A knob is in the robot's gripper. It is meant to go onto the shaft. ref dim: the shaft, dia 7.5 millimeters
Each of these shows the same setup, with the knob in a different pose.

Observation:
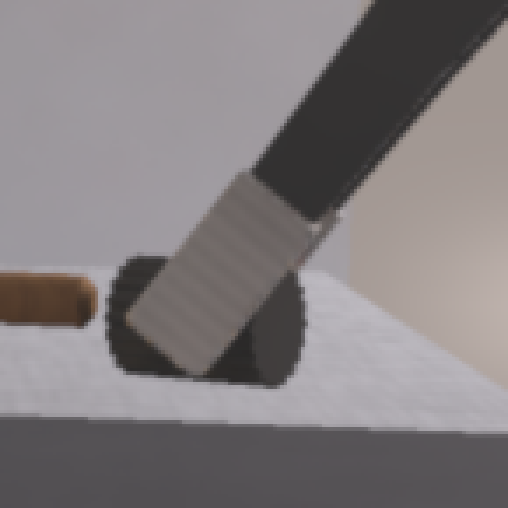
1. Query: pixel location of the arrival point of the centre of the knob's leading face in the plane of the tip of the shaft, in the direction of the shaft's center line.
(89, 312)
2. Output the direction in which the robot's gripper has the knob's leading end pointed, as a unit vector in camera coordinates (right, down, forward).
[-0.87, -0.09, 0.48]
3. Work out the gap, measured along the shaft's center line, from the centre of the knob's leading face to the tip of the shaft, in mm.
6.4

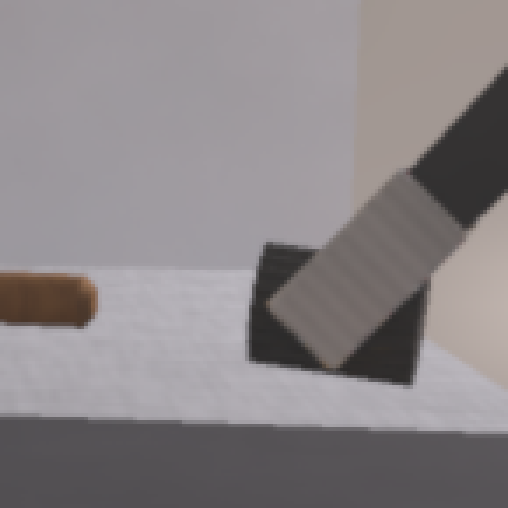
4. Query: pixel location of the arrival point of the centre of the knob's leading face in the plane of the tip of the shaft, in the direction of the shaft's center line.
(88, 294)
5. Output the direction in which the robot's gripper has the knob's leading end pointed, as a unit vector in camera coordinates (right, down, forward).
[-0.98, -0.15, 0.15]
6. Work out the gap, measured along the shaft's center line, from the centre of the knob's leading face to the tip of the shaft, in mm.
23.5
